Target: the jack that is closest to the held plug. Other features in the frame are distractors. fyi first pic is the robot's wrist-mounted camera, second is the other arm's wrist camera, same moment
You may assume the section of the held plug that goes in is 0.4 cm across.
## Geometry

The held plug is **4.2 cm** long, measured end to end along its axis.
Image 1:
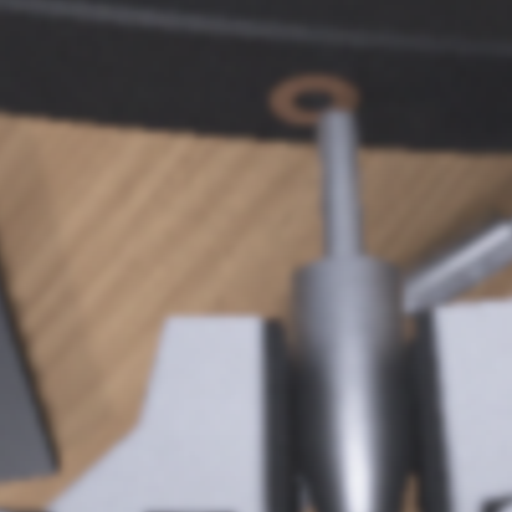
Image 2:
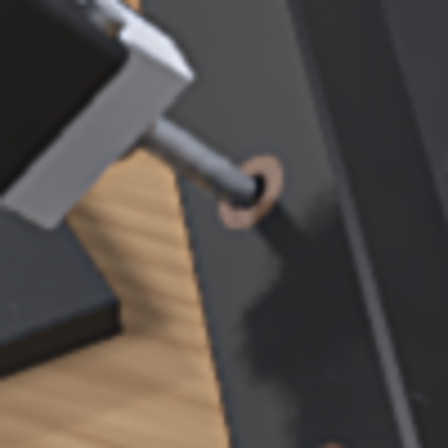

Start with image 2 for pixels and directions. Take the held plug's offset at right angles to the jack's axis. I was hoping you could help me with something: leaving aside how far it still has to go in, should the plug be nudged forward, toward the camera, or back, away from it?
back
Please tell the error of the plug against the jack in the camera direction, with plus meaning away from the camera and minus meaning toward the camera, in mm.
-2.1 mm
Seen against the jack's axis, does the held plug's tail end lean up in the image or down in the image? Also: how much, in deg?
Down, 1 degree
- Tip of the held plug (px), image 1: (336, 116)
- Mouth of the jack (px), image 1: (313, 100)
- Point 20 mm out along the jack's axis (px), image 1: (321, 277)
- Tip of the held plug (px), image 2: (245, 195)
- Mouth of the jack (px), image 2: (251, 192)
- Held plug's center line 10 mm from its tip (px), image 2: (181, 153)
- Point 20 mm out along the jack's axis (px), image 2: (125, 103)
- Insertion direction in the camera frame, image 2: [0.69, 0.50, 0.53]
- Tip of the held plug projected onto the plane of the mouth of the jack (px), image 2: (257, 204)
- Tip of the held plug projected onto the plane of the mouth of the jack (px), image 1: (335, 100)
